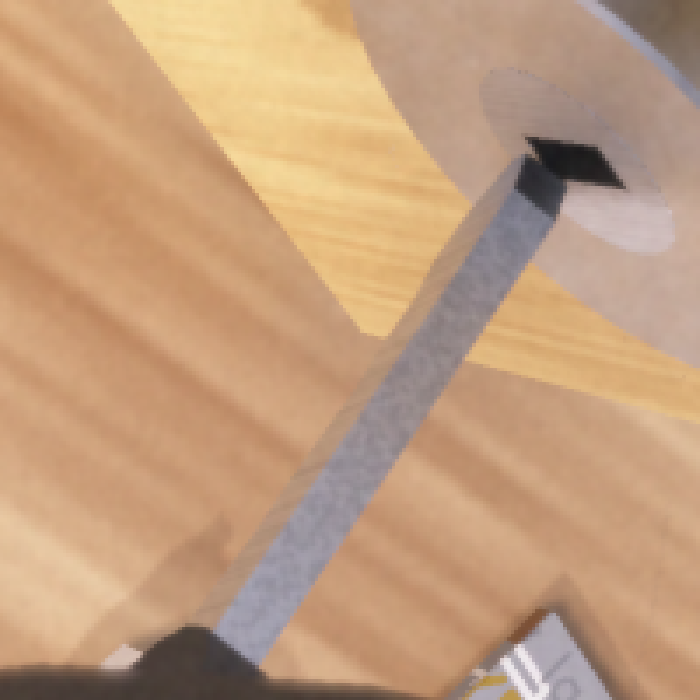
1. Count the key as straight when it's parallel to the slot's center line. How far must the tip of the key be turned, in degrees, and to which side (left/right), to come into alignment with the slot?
9.1 degrees, right
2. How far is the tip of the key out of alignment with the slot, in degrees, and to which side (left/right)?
9.1 degrees, left
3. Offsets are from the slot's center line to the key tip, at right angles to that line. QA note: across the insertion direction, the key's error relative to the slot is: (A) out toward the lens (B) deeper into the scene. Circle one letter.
B
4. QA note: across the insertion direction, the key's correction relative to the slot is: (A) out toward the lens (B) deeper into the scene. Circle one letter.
A
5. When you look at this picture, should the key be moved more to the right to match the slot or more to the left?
right
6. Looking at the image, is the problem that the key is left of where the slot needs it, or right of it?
It's left of it.
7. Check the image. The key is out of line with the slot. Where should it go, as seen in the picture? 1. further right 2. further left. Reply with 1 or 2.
1
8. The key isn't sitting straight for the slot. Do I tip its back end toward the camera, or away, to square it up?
Away
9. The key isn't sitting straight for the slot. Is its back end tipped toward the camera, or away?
Toward
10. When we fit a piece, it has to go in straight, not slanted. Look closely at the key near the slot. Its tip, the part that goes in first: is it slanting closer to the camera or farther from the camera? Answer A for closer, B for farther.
B
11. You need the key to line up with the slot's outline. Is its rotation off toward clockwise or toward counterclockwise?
It's off toward counterclockwise.
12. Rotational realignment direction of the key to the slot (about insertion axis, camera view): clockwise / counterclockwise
clockwise
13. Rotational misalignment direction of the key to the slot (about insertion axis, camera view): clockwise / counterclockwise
counterclockwise
